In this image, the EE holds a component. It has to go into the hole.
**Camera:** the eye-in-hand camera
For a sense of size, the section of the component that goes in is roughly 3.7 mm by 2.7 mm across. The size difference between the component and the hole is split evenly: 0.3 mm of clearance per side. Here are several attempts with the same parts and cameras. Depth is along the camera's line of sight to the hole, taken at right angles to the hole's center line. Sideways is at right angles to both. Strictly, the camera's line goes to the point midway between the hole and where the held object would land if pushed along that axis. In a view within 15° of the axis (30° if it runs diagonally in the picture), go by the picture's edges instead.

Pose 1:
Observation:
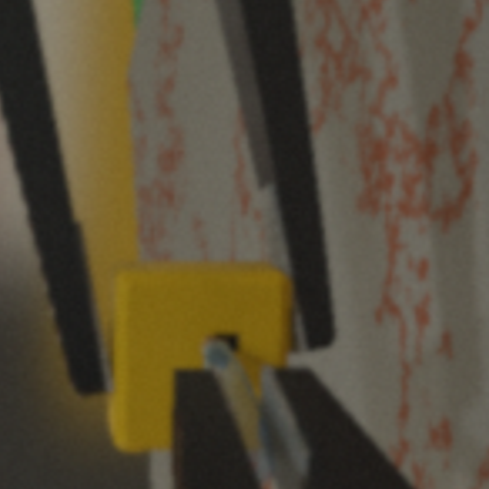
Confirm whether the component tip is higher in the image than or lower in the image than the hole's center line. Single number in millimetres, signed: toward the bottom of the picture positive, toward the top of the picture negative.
-0.3

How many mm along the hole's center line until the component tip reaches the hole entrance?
Can't tell exactly from nearly end-on: roughly 0 to 7 mm. A side view would settle it.

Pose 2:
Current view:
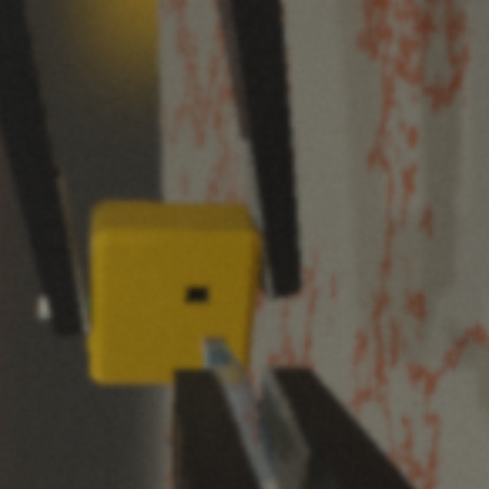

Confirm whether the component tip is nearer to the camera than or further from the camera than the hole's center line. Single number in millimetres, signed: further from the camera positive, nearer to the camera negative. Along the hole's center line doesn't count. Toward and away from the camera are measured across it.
0.5
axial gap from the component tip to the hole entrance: 18.2 mm

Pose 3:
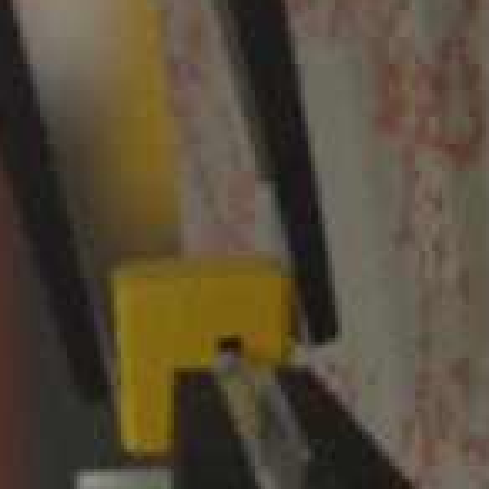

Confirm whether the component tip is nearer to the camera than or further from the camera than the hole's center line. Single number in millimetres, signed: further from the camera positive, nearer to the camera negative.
0.4
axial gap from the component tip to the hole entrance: 2.3 mm
